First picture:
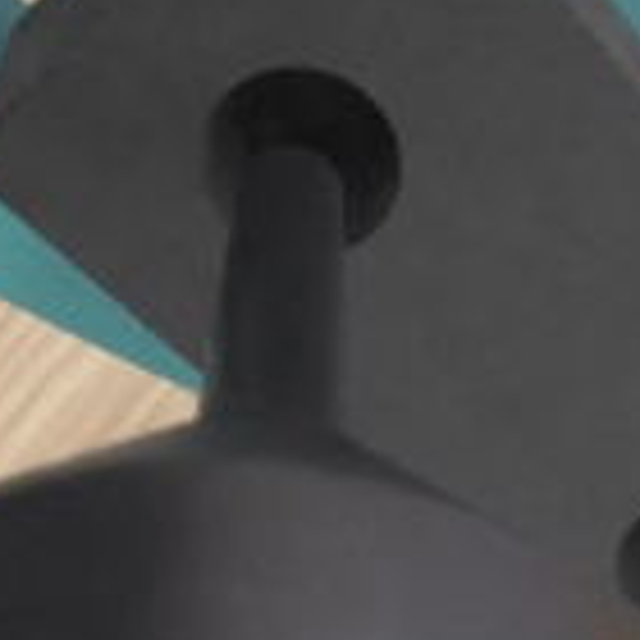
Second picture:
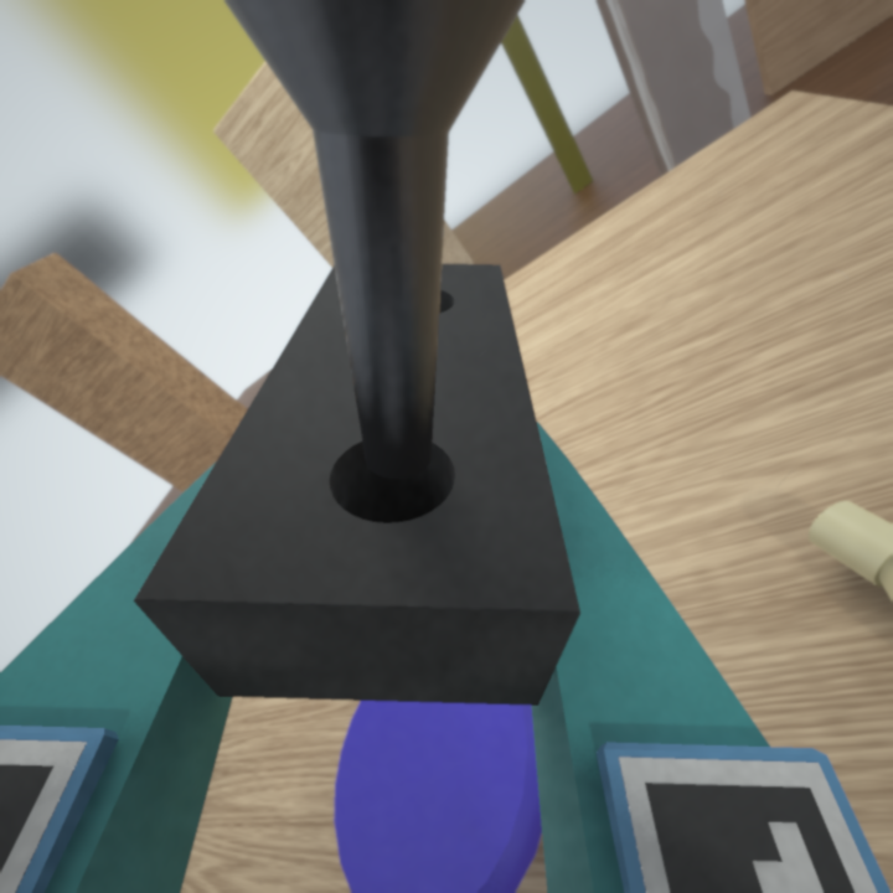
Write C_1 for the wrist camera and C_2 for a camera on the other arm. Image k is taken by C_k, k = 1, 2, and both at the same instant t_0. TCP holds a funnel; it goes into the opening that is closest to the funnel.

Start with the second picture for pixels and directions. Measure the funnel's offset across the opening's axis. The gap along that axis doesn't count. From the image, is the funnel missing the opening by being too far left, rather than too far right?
No
